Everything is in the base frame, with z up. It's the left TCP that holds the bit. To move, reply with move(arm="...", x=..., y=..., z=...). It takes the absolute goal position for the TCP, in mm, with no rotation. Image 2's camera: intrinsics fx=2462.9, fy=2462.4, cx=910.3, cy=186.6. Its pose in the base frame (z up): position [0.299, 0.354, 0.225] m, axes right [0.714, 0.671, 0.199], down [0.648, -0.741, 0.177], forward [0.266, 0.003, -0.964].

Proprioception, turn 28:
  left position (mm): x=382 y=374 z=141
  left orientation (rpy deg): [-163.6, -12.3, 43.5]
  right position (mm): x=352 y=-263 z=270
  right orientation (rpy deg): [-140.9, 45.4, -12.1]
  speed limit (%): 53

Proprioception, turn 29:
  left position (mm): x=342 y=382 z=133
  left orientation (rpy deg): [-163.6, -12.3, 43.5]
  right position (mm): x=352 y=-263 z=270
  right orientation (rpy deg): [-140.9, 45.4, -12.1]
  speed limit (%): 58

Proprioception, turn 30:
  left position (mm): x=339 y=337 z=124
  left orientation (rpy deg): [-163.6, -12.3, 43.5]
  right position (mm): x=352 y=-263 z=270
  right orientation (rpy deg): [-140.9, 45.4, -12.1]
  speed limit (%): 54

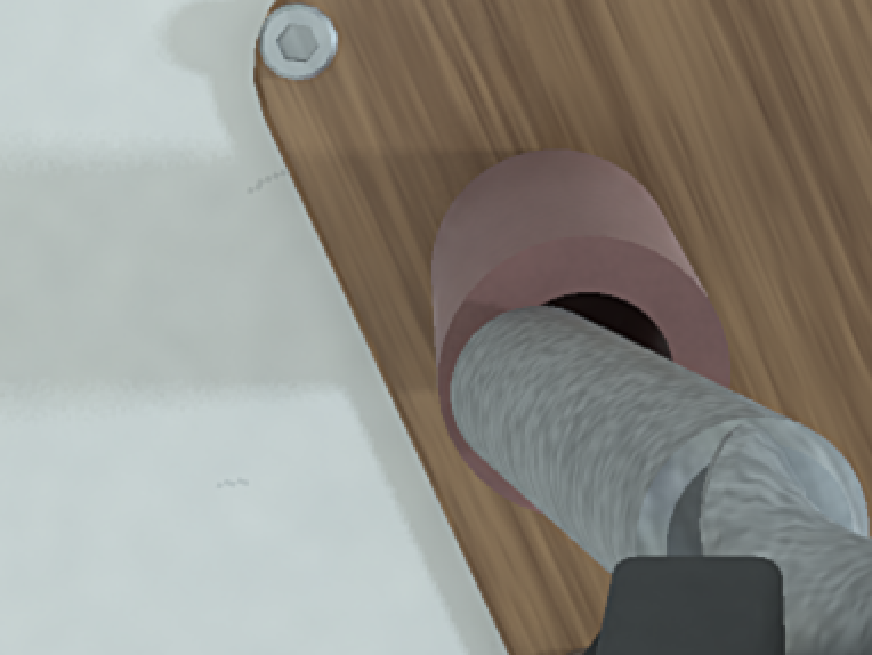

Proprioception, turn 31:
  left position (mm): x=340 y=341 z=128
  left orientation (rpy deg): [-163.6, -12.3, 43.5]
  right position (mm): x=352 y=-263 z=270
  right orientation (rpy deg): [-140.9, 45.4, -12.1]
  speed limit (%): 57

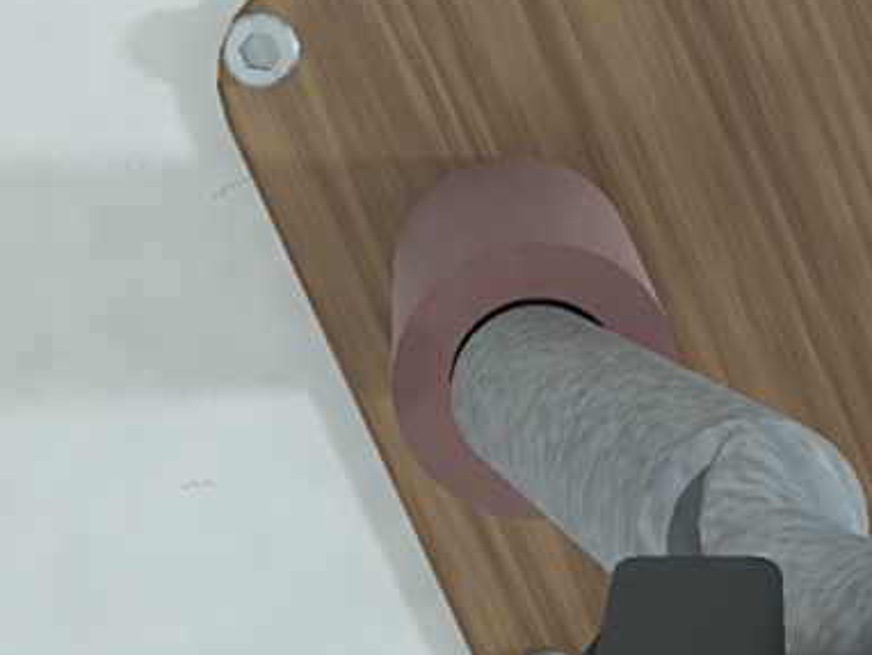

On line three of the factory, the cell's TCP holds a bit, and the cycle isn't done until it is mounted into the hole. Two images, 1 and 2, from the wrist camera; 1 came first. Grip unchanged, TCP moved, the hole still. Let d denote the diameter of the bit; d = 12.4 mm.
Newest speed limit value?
57%
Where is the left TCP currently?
x=340 y=341 z=128
